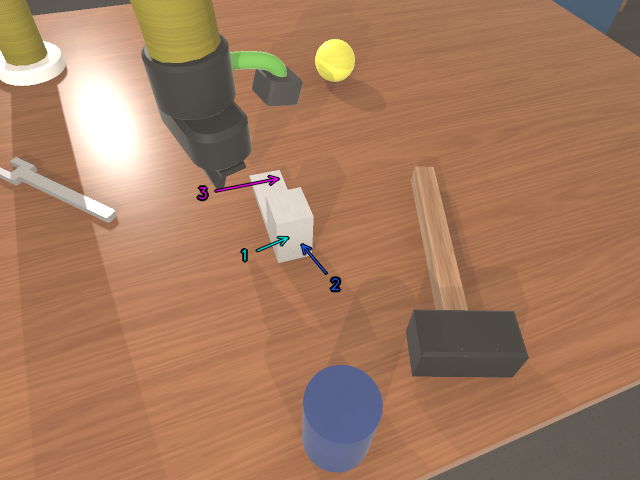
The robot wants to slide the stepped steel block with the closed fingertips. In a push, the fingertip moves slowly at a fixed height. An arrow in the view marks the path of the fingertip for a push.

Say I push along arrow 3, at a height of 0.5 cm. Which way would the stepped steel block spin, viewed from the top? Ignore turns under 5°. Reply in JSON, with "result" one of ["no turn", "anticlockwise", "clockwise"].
{"result": "clockwise"}

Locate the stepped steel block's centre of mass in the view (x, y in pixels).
(285, 218)
